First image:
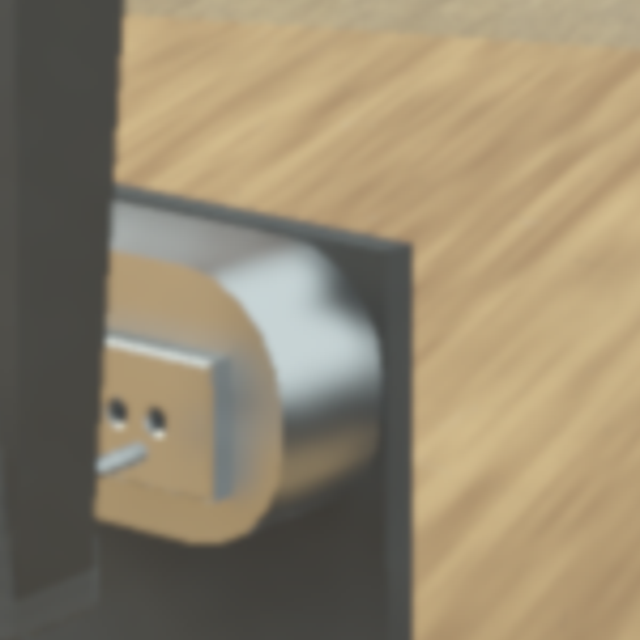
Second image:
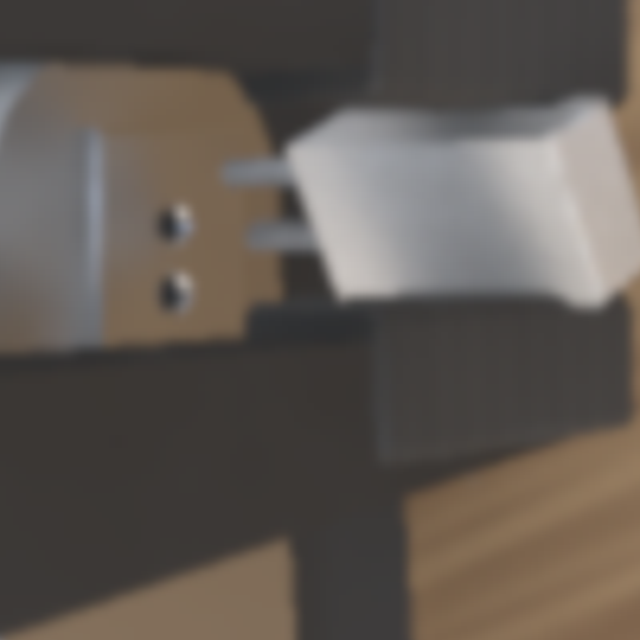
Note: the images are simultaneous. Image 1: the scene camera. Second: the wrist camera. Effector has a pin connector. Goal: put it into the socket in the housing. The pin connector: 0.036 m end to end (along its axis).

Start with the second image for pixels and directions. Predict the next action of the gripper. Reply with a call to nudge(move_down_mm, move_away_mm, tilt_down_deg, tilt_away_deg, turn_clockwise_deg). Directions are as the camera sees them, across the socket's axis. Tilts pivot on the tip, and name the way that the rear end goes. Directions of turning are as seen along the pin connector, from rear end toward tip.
nudge(4.2, -1.8, 1, -2, 26)
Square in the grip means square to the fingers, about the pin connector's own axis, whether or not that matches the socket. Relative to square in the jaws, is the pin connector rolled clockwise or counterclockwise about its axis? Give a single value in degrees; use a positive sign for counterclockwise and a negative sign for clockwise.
26
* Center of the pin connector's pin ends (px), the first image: (122, 458)
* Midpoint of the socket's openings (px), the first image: (135, 416)
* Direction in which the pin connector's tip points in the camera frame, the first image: [0.58, -0.34, 0.74]
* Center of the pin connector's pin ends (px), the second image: (244, 204)
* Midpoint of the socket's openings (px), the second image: (173, 259)
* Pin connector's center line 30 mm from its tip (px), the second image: (539, 201)
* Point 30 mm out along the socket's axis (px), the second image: (435, 272)
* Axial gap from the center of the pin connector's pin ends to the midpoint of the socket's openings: 6.5 mm
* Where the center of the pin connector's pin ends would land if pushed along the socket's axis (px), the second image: (193, 204)
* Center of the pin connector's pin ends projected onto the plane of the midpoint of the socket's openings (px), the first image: (167, 443)
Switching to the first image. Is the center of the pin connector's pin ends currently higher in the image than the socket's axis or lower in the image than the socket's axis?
Lower
